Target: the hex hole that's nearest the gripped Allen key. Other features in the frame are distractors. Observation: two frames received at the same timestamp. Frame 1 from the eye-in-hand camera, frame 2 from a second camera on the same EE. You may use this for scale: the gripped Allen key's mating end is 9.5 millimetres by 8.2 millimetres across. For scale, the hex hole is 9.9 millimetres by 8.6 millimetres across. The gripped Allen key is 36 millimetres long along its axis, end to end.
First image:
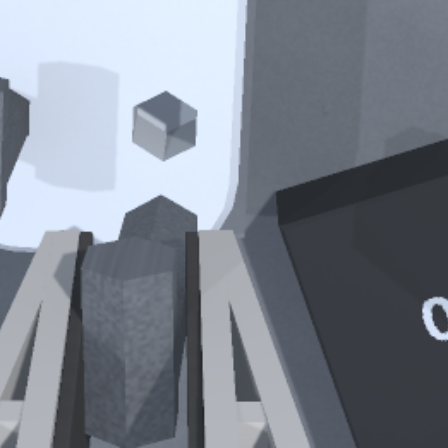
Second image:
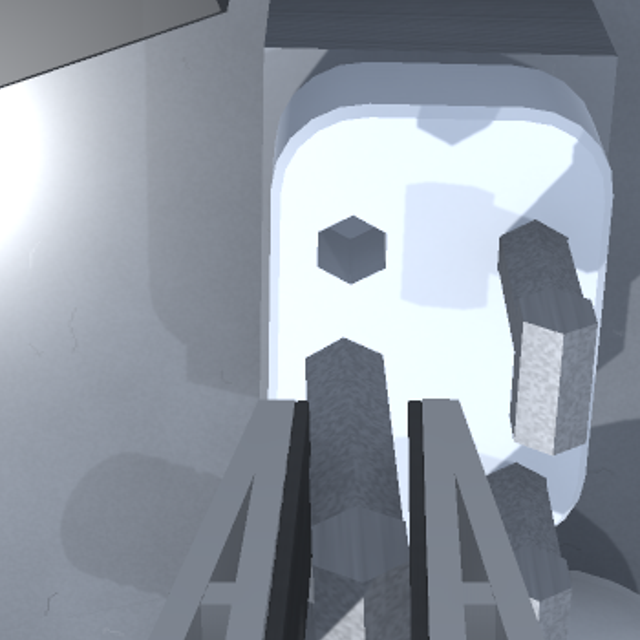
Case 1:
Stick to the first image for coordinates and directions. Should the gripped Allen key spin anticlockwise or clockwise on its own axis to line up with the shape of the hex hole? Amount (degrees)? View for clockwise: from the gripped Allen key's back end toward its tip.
3° clockwise
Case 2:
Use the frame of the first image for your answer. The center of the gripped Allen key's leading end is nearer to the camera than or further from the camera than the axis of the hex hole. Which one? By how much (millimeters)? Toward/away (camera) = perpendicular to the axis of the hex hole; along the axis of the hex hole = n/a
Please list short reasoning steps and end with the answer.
The first image: tip at [162, 232], hex hole at [164, 126]
The second image: tip at [344, 372], hex hole at [351, 250]
Let g be the gap along the axis, d the offset away from the first image's camera, and s the offset to the right in the first image
s ≈ 1.3 mm
In the first image it looks 11.8 mm out along the axis: 0.33 g + 0.94 d - 0.01 s = 11.8
In the second image it looks 12.7 mm out along the axis: 0.5 g - 0.86 d - 0.11 s = 12.7
Solving: g = 29.5 mm, d = 2.2 mm
Answer: 2.2 mm further
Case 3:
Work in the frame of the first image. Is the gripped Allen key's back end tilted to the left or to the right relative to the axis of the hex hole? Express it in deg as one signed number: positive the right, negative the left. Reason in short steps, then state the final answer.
Tip at [162, 232]
30 mm back along its center line: [133, 364]
If it were straight, that would be at [146, 365]
The difference has a component of 13.5 px to the left
At about 10.77 px/mm, that's 13.5 / 10.77 = 1.3 mm
Its back end leans asin(1.3 / 30) = 2° that way, so its tip points to the right
Answer: -2
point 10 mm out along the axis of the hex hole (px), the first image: [161, 152]
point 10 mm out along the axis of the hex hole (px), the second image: [352, 293]
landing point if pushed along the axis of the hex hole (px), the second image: [343, 234]
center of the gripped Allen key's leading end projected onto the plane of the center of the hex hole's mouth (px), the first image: [172, 142]
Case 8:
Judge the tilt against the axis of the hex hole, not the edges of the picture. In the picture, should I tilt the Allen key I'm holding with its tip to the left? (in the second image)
No
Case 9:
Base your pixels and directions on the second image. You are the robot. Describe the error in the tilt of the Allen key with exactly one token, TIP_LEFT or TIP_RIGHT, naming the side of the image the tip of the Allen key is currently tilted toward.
TIP_LEFT
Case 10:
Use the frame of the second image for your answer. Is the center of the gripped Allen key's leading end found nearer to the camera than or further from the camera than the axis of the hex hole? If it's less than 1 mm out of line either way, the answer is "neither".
nearer
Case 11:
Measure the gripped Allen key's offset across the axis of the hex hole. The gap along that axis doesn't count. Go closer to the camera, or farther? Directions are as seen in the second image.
Farther.
